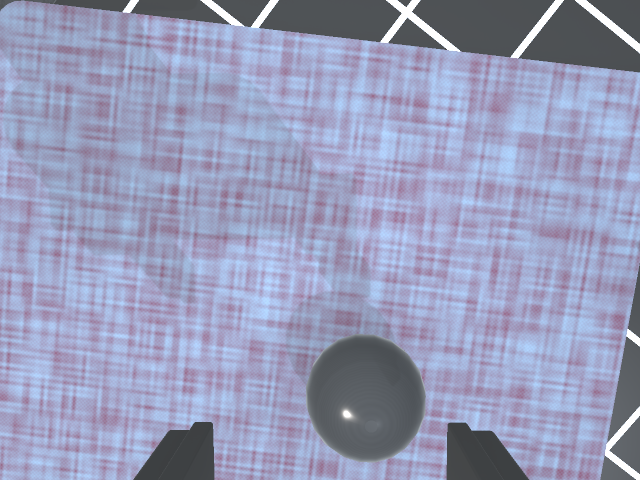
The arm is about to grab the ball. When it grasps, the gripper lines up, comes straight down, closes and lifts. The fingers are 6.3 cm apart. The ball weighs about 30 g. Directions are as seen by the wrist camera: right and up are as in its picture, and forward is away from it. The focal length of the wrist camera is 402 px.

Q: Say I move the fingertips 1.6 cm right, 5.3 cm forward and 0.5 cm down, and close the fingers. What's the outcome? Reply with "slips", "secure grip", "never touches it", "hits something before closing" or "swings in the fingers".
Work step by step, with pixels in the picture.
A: Open fingertips: (288, 394) and (444, 394)
Their height above the table: 1.6 cm
Way in: clear.
The fingers overlap it by 2.9 cm from their tips.
Width at the pads: 4.5 cm
Once gripped, the pads press on it head-on.
Weight: about 30 g
Center of mass: (364, 394), 0.3 cm horizontally from the middle of where it's gripped
The pads can hold that.
Answer: secure grip

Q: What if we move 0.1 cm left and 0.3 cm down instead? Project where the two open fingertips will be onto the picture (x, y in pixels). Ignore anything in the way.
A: (209, 461) and (441, 462)

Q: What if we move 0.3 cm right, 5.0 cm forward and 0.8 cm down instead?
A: (254, 403) and (412, 403)
